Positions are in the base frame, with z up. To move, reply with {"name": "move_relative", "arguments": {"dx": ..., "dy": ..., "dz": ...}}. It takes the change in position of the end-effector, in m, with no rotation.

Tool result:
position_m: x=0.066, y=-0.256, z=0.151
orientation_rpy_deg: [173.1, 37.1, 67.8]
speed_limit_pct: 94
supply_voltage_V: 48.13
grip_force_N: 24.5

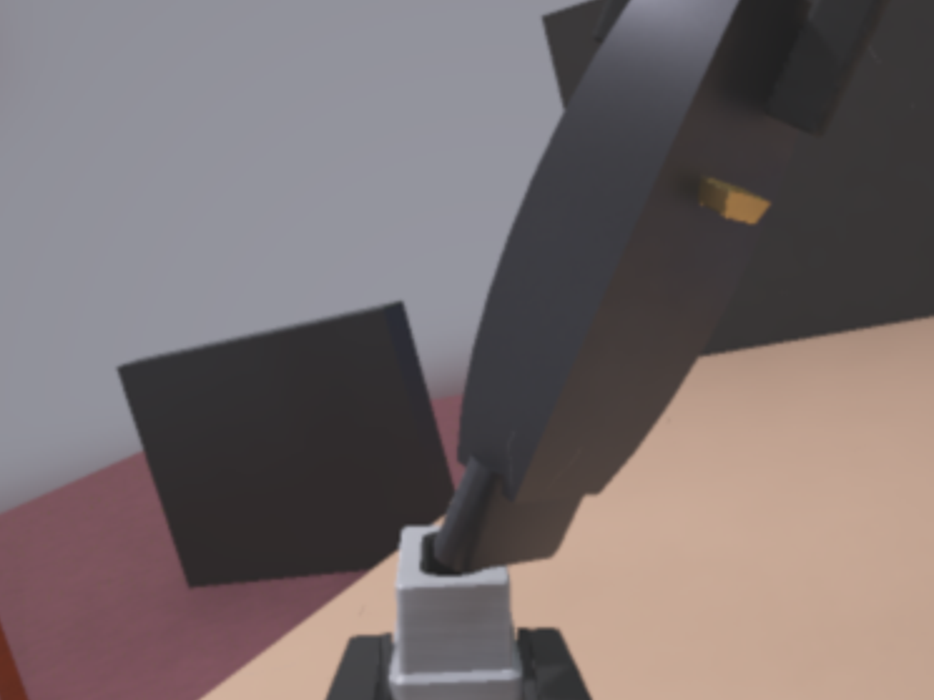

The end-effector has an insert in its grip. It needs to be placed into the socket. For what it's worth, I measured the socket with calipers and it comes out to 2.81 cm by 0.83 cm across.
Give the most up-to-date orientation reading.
[173.1, 37.1, 67.8]

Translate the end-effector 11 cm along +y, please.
{"name": "move_relative", "arguments": {"dx": 0.000, "dy": 0.110, "dz": 0.000}}
